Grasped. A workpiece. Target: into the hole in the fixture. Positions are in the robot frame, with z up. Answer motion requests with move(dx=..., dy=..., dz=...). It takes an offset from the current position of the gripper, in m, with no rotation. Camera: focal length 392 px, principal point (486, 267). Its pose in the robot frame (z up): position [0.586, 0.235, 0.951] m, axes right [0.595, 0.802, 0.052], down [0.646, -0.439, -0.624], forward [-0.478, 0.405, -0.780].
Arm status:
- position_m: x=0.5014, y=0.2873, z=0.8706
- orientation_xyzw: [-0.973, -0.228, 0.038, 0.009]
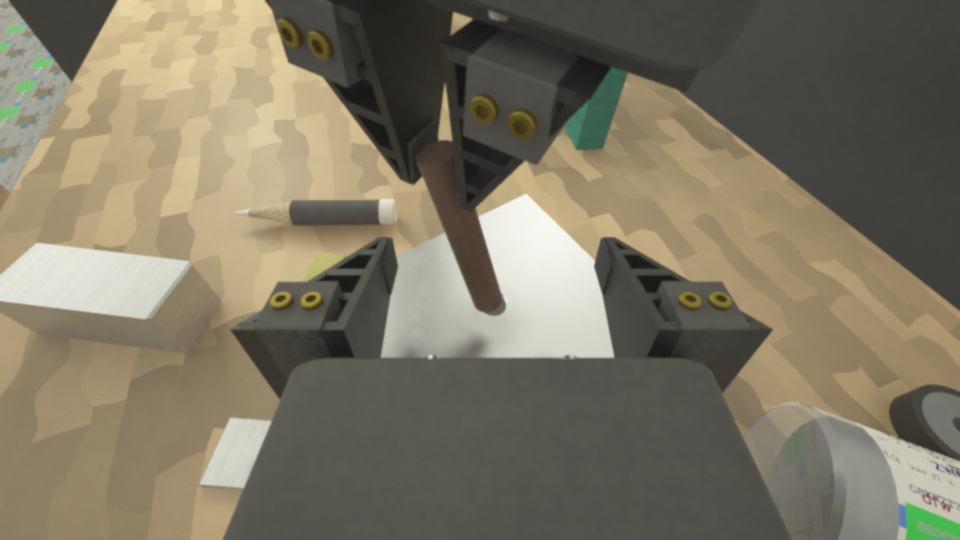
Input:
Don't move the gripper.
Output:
move(dx=0.0000, dy=0.0000, dz=0.0000)
